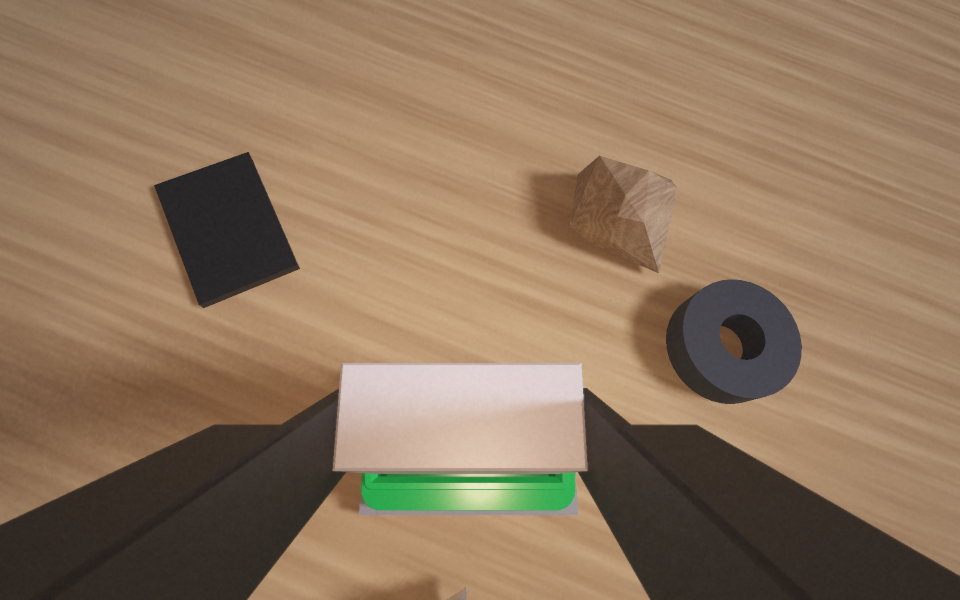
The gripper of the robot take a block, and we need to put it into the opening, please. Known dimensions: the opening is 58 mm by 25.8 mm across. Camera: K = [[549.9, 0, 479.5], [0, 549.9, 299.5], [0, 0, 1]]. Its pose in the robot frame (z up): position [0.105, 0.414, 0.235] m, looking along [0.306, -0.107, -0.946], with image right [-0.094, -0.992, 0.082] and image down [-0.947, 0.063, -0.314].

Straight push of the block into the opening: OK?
Yes. It's lined up and straight, so push it straight in.
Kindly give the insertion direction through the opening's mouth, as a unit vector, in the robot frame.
[-0.01, -0.08, -1.00]
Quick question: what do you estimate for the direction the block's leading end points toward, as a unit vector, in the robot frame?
[-0.01, -0.08, -1.00]
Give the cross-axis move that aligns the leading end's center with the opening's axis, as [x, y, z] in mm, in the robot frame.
[0.1, 0.0, 0.0]
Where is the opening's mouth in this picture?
(466, 435)
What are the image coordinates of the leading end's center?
(466, 432)
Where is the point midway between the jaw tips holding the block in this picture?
(463, 423)
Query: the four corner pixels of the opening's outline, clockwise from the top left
(381, 396), (552, 396), (556, 476), (376, 476)
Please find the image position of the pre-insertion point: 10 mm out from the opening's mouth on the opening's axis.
(466, 432)
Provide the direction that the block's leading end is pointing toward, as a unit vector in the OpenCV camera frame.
[0.00, 0.31, 0.95]
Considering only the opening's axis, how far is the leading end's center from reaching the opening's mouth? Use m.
Can't tell exactly from nearly end-on: about 0.0000 to 0.0150 m. A look from the side would settle it.
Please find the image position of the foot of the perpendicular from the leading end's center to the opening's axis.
(466, 432)
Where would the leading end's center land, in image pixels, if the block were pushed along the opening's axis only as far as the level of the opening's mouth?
(466, 435)
